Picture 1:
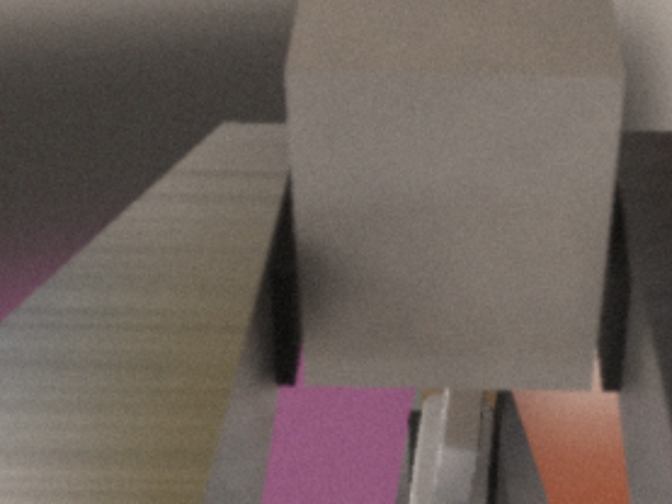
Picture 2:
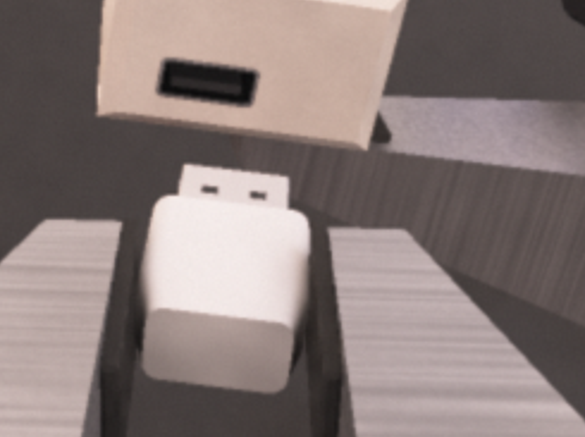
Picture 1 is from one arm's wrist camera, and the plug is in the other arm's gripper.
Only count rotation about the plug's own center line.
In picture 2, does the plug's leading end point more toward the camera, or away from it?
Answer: Away
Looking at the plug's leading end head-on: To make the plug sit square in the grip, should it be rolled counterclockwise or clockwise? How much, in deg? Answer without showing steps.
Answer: Clockwise, 4.8°
